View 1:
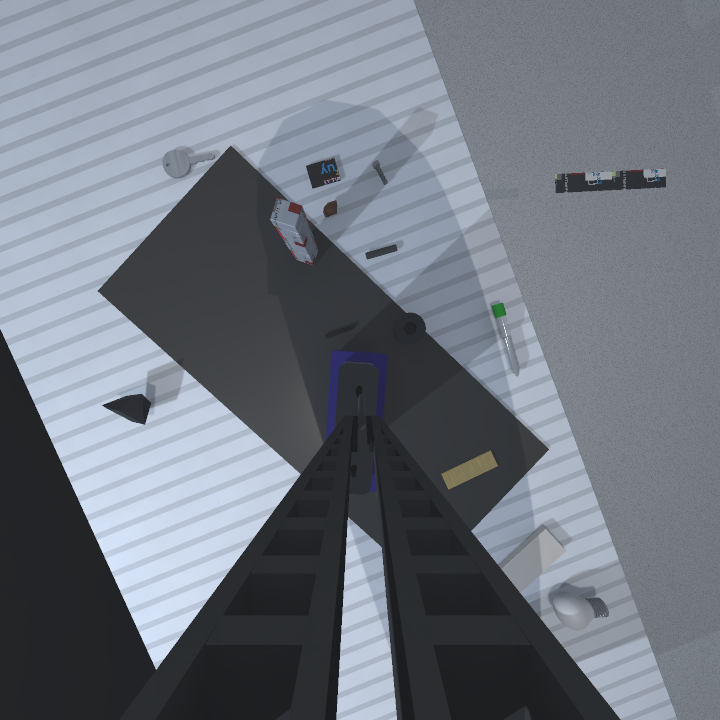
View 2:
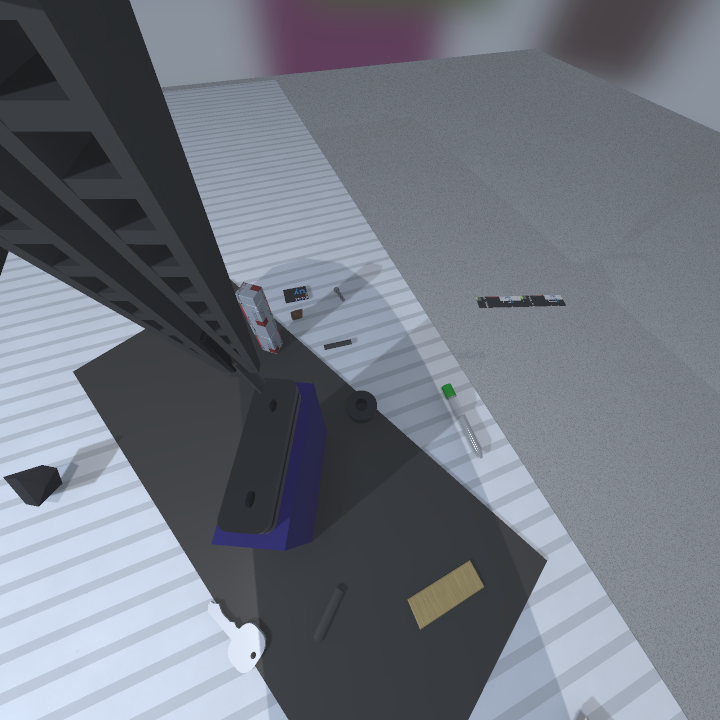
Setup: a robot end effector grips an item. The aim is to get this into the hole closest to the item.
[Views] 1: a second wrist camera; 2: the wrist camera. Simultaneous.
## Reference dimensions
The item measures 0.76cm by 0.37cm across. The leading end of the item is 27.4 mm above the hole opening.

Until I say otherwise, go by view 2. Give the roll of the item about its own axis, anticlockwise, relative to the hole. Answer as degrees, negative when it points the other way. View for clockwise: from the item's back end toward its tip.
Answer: +3.8

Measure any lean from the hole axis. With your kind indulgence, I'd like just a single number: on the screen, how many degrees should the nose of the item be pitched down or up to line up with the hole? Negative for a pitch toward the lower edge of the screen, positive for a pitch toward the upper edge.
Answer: -5.0°

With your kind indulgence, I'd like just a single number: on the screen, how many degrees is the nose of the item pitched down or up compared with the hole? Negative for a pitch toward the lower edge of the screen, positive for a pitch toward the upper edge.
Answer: +5.0°

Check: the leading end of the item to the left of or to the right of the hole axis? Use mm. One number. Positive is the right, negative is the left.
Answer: +1
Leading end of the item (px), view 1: (361,400)
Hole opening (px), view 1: (359,392)
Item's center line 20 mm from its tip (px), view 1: (361,411)
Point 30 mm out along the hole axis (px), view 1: (360,400)
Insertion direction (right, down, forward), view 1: [-0.02, -0.04, 1.00]
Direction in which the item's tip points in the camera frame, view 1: [0.00, -0.13, 0.99]
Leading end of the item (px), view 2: (262,386)
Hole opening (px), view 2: (273,405)
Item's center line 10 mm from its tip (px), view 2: (255,379)
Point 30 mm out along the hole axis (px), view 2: (259,384)
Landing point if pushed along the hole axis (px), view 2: (274,405)
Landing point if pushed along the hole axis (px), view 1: (360,392)
